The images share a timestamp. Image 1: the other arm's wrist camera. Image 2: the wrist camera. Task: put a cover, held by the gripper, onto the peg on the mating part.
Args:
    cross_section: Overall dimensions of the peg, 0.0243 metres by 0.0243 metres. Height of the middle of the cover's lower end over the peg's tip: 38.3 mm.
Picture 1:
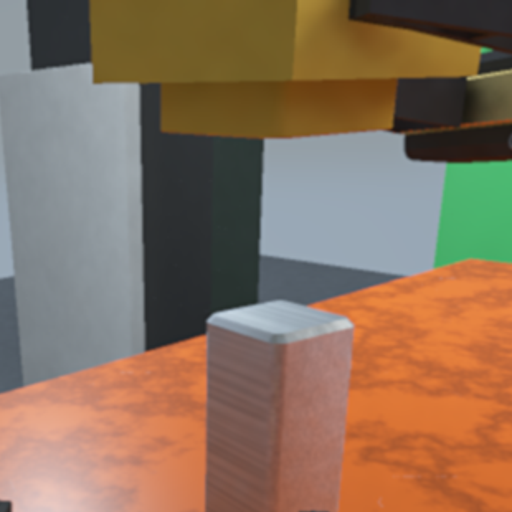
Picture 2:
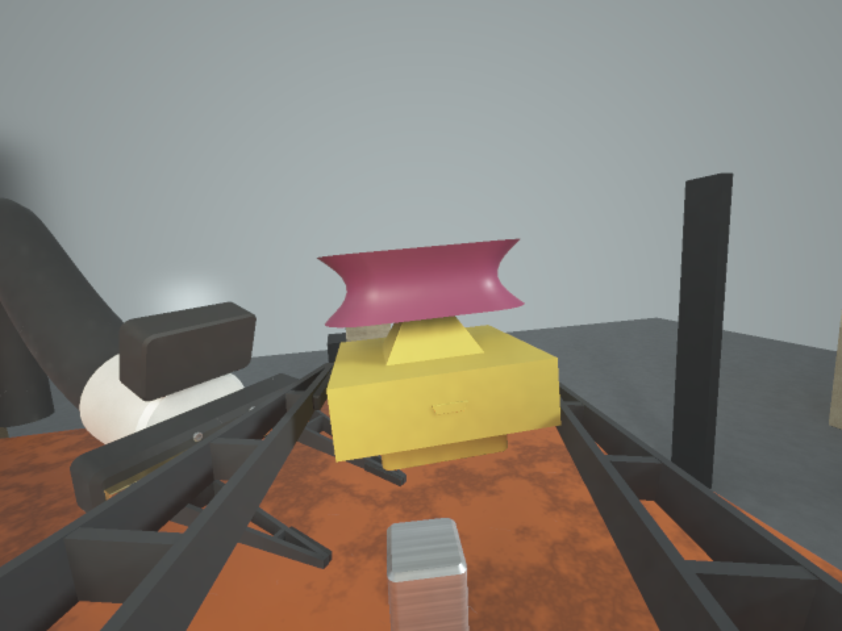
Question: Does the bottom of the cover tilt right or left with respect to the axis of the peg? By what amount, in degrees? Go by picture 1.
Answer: left, 1°
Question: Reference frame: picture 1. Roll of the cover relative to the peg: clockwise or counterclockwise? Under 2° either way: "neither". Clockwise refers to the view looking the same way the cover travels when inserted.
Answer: counterclockwise
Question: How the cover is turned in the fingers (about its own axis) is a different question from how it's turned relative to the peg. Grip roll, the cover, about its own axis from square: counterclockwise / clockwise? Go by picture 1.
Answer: counterclockwise
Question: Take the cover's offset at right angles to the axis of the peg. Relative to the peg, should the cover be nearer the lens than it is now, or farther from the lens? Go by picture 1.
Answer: Nearer
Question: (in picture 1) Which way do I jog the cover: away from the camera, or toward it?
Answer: toward
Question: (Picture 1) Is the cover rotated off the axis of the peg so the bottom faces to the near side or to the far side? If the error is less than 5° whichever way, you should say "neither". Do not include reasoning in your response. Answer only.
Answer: neither
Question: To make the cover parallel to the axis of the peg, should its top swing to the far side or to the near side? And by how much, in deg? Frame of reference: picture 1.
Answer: far side, 3°
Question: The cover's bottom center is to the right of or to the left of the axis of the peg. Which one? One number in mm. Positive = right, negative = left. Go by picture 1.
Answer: -3.0
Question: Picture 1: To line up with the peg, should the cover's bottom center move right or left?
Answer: right
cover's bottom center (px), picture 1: (273, 130)
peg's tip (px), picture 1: (279, 315)
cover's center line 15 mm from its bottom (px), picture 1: (278, 50)
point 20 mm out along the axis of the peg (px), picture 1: (284, 223)
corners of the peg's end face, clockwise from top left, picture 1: (211, 314), (280, 300), (350, 317), (278, 334)
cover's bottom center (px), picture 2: (436, 433)
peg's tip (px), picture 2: (423, 542)
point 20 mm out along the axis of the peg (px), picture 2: (420, 486)
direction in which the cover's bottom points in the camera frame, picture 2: [0.09, 0.99, 0.13]
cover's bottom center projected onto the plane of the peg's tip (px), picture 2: (441, 543)
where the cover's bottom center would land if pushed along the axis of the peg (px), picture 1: (266, 310)
